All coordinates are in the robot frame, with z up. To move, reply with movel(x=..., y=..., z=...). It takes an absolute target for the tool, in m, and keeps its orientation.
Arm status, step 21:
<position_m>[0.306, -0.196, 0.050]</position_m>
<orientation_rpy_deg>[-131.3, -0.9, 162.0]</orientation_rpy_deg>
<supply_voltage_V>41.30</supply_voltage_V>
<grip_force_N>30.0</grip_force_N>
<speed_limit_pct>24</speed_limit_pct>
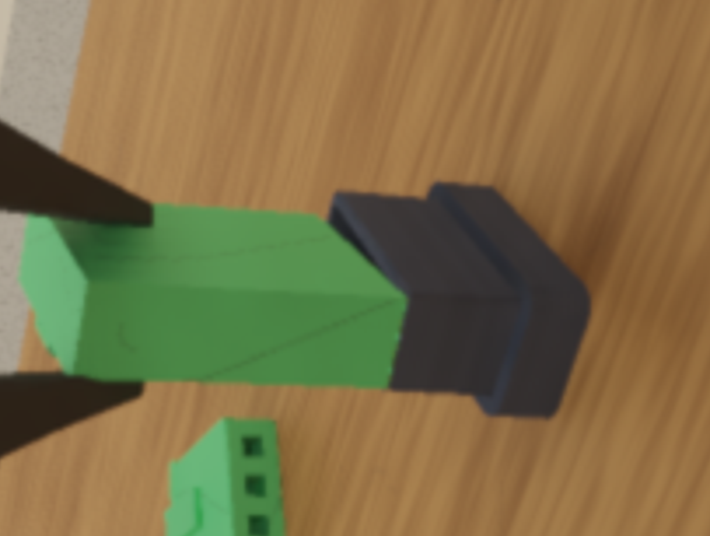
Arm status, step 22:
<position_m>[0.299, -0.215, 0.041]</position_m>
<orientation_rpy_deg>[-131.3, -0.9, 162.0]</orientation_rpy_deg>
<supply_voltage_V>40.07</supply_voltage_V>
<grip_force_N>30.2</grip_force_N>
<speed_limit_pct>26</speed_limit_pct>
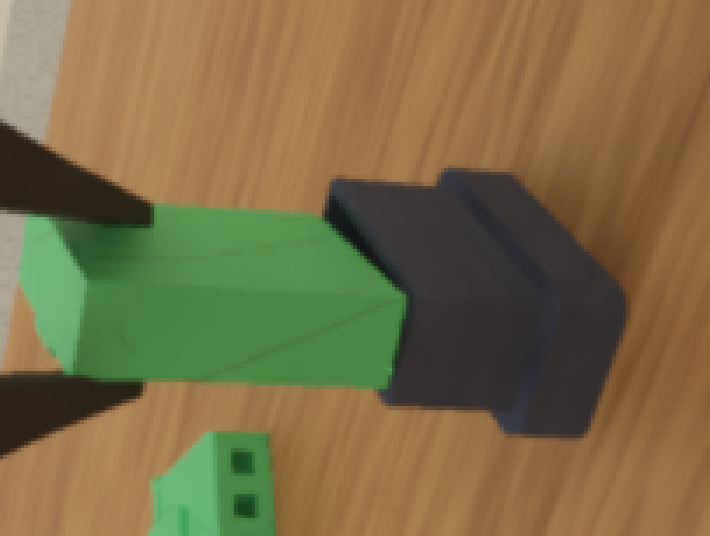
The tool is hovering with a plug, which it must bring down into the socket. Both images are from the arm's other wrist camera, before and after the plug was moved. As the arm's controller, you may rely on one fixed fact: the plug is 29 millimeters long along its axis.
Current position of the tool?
[0.299, -0.215, 0.041]
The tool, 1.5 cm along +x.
movel(x=0.314, y=-0.215, z=0.041)
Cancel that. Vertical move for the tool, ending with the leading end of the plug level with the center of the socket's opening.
movel(x=0.299, y=-0.215, z=0.040)
